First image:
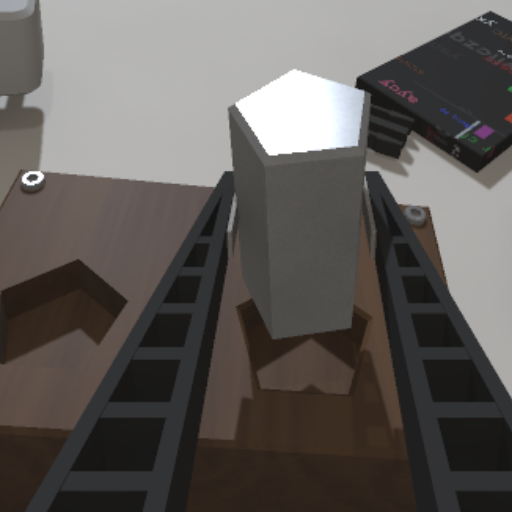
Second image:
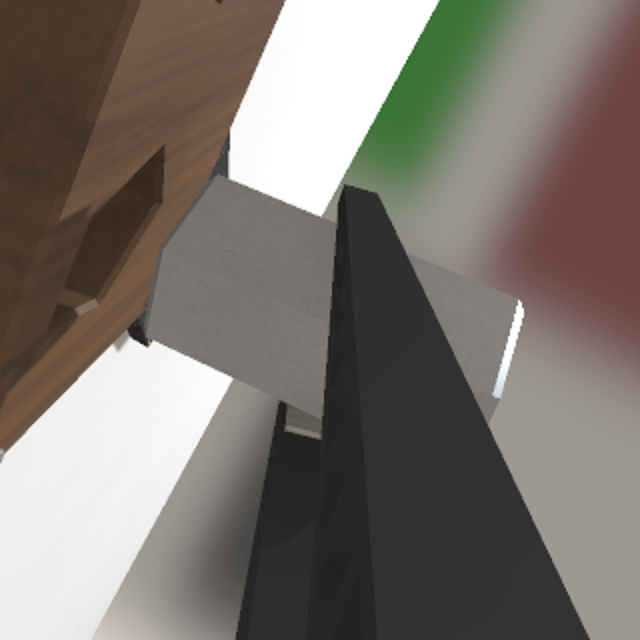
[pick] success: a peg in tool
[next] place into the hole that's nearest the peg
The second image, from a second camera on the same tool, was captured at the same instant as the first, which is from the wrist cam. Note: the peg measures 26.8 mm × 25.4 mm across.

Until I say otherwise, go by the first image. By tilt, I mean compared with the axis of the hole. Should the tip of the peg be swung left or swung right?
It should be swung left.
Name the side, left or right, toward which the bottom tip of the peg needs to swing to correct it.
left
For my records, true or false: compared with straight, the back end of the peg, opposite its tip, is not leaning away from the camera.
True
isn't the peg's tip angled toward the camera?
no
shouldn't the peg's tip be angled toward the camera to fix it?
yes
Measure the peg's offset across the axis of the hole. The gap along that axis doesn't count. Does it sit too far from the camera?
Yes.
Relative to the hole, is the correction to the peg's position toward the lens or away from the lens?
Toward the lens
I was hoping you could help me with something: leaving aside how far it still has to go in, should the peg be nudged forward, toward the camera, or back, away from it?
forward
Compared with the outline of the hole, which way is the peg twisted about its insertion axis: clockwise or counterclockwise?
It's twisted counterclockwise.
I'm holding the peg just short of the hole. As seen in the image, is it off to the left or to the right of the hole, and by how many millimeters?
To the left, 2.3 mm
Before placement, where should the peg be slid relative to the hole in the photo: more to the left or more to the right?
It should be slid more to the right.
